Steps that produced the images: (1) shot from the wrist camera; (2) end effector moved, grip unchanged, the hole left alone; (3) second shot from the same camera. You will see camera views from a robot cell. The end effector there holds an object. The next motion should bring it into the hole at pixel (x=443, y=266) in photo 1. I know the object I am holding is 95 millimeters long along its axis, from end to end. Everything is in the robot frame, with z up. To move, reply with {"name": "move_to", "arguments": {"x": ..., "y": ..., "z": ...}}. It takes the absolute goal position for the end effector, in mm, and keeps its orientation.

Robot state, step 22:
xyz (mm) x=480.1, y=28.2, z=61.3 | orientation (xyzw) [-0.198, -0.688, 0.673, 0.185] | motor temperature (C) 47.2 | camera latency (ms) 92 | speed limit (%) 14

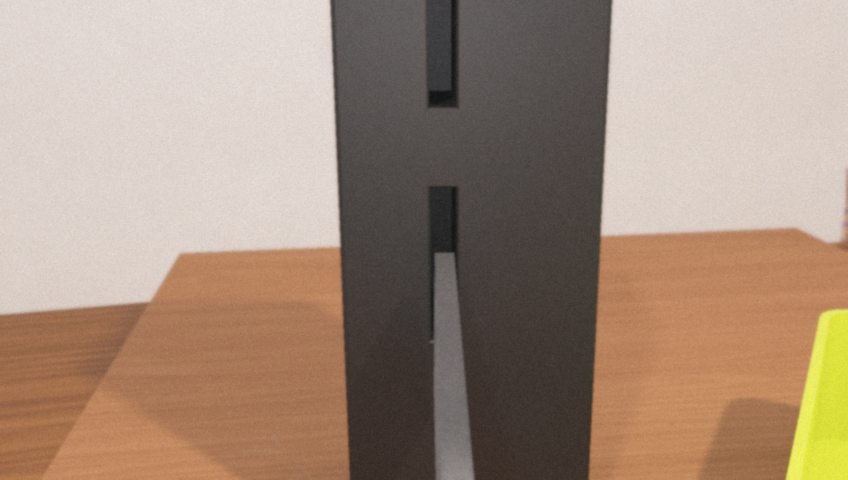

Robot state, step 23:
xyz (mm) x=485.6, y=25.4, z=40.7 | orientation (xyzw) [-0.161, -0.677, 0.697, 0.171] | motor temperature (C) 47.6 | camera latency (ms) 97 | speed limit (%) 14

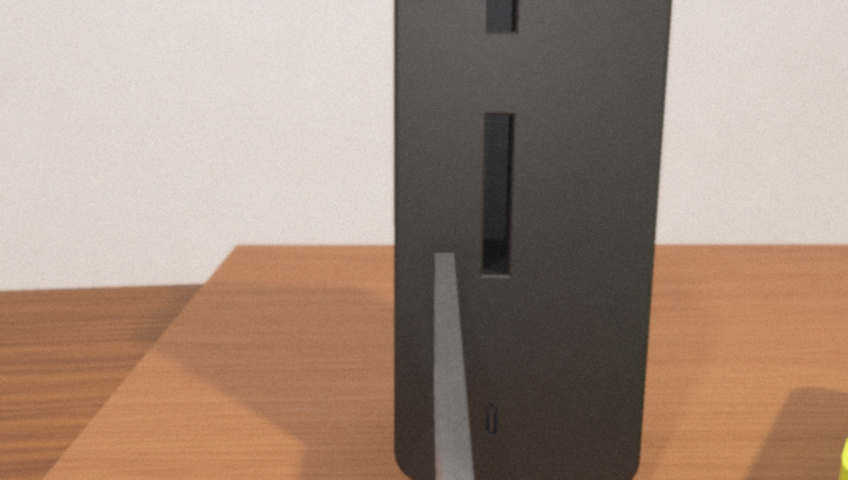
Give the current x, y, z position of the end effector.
x=485.6, y=25.4, z=40.7
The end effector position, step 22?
x=480.1, y=28.2, z=61.3
